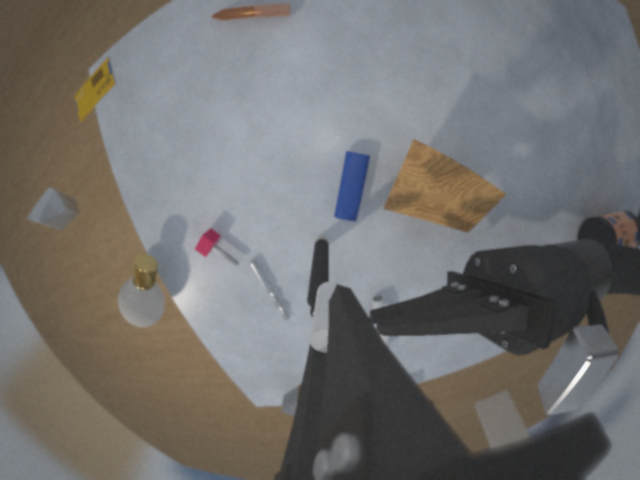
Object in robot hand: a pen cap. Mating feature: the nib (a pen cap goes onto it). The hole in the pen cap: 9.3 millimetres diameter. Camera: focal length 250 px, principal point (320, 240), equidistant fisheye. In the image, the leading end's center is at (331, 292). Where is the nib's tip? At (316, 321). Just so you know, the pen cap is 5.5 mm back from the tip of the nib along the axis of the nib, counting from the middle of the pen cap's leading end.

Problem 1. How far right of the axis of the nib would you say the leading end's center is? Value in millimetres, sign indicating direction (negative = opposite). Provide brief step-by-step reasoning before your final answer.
Leading end at (331, 292), nib at (316, 321)
Gap along the axis ≈ 5.5 mm
Pushed straight on, it lands at (331, 285)
Its miss has a component of 13.4 px right
Scale that way ≈ 2.09 px/mm
Offset = 13.4 / 2.09 = 6.4 mm
Answer: 6.4
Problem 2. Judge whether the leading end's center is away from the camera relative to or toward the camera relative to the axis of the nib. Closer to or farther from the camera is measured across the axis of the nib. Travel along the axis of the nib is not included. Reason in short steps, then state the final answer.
Leading end at (331, 292), nib at (316, 321)
Gap along the axis ≈ 5.5 mm
Pushed straight on, it lands at (331, 285)
Its miss has a component of 36.8 px toward the camera
Scale that way ≈ 1.63 px/mm
Offset = 36.8 / 1.63 = 22.6 mm
Answer: Toward
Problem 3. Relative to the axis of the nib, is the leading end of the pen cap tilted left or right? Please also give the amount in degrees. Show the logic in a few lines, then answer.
Leading end at (331, 292)
20 mm back along its center line: (328, 324)
If it were straight, that would be at (331, 323)
The difference has a component of 2.4 px left
At about 2.69 px/mm, that's 2.4 / 2.69 = 0.9 mm
Its tail end leans asin(0.9 / 20) = 3° that way, so its leading end points right
Answer: Right, 3°
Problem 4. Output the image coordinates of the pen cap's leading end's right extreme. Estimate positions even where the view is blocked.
(344, 293)
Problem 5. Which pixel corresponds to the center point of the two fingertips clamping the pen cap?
(329, 313)
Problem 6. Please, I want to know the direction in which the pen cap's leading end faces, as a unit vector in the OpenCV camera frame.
[0.08, -0.42, 0.91]
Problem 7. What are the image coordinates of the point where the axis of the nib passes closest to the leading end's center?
(315, 329)
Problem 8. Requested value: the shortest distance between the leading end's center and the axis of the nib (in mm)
23.5 mm
